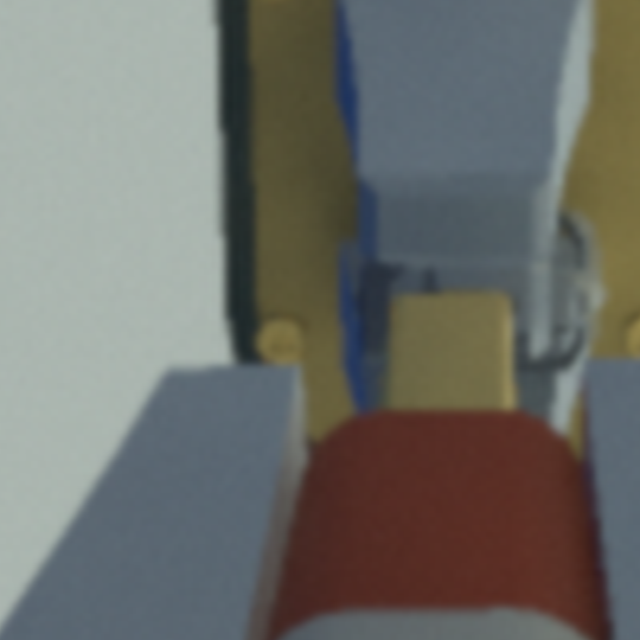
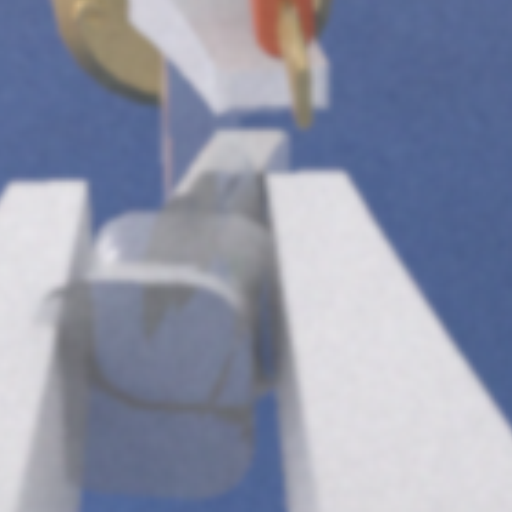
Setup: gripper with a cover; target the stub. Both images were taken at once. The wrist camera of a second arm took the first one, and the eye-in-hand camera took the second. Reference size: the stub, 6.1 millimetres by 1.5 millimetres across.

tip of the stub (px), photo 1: (450,306)
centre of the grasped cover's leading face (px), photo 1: (445,313)
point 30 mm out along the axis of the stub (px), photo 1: (455,195)
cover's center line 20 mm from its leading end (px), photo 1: (482,298)
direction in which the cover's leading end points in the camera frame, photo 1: [-0.15, 0.07, -0.99]
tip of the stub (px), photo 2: (304,99)
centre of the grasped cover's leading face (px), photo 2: (253,193)
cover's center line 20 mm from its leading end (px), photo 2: (210,270)
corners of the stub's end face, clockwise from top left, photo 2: (296,68), (312,68), (312,129), (296,129)
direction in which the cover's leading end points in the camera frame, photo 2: [0.22, -0.29, 0.93]
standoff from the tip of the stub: 22.1 mm
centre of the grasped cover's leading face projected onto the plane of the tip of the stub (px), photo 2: (244,107)
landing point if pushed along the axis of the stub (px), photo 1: (440,411)

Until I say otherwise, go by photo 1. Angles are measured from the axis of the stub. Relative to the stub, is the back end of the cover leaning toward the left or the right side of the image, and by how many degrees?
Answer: Toward the right side, 6.6 degrees

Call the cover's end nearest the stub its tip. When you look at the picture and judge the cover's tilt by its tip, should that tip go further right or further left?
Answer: The tip should go further right.

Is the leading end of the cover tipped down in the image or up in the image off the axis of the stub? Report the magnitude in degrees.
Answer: 10.6° up

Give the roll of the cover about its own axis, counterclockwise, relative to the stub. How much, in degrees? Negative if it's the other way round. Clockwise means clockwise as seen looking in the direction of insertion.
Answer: 1.0

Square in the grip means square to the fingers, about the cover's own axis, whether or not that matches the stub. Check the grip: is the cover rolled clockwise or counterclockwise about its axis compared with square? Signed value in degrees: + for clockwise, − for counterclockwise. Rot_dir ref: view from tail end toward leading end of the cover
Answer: 0.6

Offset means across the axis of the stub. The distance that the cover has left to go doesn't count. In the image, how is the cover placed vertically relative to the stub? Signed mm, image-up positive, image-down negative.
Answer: -5.7 mm

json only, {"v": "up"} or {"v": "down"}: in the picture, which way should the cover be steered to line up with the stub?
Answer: {"v": "up"}

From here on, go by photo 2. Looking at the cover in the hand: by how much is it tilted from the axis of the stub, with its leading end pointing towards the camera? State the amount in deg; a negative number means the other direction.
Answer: -8.0

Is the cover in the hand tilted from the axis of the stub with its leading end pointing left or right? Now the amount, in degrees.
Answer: 9.6° right

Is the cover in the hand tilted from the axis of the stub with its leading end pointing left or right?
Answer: right
